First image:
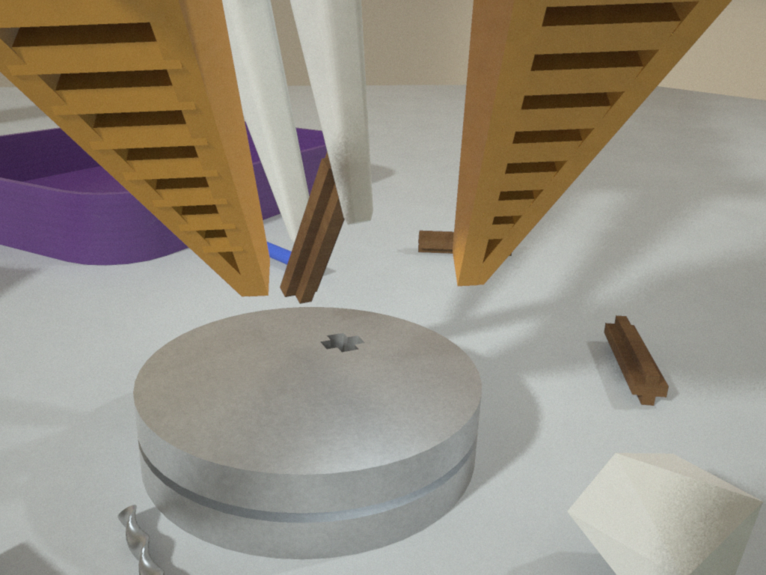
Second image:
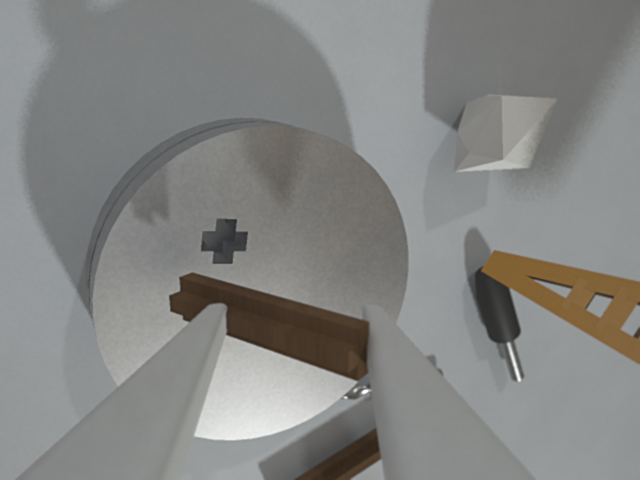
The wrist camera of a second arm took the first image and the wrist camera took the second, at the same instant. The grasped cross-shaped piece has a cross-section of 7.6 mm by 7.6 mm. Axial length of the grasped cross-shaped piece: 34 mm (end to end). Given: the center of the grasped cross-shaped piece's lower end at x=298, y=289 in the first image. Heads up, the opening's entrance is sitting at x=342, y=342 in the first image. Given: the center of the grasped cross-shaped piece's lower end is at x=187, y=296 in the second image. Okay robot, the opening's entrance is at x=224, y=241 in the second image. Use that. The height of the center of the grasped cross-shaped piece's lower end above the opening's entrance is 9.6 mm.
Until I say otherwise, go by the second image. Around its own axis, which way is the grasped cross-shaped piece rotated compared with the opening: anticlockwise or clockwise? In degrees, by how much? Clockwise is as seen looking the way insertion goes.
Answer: Anticlockwise, 8.3 deg
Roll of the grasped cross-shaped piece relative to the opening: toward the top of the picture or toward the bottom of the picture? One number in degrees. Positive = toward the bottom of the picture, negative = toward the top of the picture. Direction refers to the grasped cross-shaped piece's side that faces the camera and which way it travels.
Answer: 8.3
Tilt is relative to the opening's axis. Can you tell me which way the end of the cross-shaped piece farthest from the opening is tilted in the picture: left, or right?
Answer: Right
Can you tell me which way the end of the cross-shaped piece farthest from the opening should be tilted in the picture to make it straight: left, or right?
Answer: Left
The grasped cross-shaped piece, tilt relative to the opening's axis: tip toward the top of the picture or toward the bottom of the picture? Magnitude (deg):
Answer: Down, 1.2 deg
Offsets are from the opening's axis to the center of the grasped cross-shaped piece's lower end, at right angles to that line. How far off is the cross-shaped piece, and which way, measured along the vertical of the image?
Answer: 5.4 mm toward the bottom
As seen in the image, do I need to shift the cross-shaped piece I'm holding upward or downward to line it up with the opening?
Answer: upward
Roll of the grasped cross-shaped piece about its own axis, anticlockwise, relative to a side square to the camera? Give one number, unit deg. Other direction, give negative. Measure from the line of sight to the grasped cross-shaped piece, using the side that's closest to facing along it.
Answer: 31.6
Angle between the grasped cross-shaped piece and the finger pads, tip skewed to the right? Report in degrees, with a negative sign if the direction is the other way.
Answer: -54.0
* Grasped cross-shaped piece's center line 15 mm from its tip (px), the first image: x=316, y=238
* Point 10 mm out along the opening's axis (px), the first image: x=343, y=298
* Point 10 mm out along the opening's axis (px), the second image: x=241, y=258
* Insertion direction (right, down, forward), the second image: [-0.43, -0.28, 0.86]
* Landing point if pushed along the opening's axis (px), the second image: x=175, y=276
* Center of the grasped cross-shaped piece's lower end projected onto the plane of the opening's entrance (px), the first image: x=298, y=331
